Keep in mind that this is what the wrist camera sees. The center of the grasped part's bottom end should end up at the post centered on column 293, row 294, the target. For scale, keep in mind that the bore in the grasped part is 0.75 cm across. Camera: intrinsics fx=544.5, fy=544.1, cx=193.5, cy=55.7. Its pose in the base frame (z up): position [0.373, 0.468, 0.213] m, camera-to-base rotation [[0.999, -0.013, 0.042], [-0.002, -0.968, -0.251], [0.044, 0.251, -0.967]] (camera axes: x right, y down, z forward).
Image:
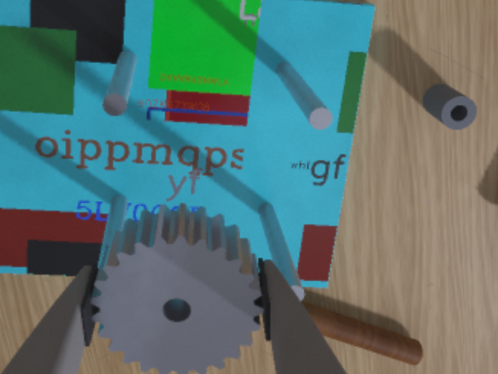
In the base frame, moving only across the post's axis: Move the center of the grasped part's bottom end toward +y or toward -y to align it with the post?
-y
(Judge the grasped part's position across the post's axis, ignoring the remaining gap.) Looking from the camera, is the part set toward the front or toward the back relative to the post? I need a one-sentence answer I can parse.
It is set toward the front.
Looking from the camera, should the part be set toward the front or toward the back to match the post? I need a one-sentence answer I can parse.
It should be set toward the back.
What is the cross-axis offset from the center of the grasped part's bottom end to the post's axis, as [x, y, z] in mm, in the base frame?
[38.2, -22.0, 0.0]
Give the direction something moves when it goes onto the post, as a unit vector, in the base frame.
[0.00, 0.00, -1.00]
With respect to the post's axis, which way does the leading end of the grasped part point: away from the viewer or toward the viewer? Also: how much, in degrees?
Toward, 2°
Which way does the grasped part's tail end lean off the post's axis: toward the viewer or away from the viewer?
Away
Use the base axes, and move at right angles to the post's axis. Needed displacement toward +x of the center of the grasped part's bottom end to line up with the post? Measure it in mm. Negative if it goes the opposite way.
38
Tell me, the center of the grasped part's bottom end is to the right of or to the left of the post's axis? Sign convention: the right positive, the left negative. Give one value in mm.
-33
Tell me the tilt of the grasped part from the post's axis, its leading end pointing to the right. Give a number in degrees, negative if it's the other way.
4
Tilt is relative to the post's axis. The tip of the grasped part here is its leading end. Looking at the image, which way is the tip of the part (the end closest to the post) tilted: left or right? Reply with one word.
right
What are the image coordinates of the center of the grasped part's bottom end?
[179, 272]
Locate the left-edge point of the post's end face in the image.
[283, 296]
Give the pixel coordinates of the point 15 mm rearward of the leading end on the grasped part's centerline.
[176, 310]
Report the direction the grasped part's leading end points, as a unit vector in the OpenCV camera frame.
[0.02, -0.29, 0.96]
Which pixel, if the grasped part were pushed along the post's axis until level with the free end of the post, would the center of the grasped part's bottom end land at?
[178, 239]
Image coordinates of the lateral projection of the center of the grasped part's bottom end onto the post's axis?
[306, 331]
